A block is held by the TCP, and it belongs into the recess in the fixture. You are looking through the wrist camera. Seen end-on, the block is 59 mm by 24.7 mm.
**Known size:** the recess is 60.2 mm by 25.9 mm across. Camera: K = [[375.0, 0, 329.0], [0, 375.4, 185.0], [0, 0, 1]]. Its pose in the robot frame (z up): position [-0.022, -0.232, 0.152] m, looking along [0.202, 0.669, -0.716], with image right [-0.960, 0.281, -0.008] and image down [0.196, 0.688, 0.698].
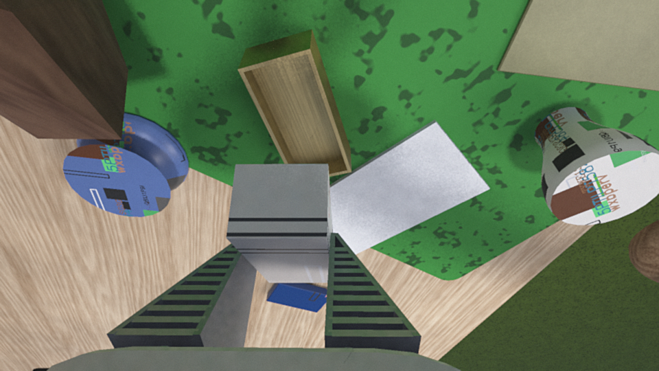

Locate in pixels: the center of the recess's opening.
(301, 126)

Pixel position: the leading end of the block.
(294, 204)

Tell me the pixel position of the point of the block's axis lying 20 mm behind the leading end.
(291, 263)

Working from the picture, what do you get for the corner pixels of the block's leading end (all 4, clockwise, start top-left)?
(235, 163), (328, 163), (332, 231), (272, 231)

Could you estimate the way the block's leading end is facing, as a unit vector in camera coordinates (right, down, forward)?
[0.01, -0.91, 0.42]

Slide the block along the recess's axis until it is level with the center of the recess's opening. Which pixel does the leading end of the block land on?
(302, 122)

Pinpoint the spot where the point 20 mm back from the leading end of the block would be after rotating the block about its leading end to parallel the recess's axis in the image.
(289, 253)

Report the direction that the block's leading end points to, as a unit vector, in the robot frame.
[-0.10, -0.34, -0.93]

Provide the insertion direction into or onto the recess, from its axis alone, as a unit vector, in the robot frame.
[0.00, 0.00, -1.00]

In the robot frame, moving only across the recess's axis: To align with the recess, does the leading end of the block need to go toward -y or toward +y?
+y

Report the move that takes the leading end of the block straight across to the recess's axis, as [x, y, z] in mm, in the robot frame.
[1.3, 1.6, 0.0]

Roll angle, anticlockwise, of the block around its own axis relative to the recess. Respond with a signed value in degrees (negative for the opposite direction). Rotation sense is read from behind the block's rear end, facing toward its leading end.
-15

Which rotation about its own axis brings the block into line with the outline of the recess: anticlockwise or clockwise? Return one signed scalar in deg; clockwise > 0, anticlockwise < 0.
-15

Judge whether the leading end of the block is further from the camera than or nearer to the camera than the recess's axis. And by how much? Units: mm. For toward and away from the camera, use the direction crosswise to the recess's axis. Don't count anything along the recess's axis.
Nearer, 2.0 mm

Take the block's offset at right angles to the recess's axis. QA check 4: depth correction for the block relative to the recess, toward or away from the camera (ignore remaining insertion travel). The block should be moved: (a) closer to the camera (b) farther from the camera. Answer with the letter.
b

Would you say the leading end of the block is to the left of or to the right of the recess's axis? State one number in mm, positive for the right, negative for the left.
+0.5

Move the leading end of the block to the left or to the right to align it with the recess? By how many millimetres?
Left, 0.5 mm

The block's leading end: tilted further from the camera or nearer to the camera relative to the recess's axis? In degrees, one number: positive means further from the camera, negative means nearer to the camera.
-21

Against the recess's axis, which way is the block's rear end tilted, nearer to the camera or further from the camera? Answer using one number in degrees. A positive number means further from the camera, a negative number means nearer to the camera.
+21

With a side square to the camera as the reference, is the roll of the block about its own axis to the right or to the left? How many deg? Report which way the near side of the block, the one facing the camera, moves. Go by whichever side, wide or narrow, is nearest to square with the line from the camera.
Left, 8°

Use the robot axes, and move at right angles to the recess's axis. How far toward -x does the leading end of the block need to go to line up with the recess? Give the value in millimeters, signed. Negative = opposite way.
-1.3

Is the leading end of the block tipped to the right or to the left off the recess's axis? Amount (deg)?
Left, 3°

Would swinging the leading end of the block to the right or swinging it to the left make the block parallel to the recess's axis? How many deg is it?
Right, 3°
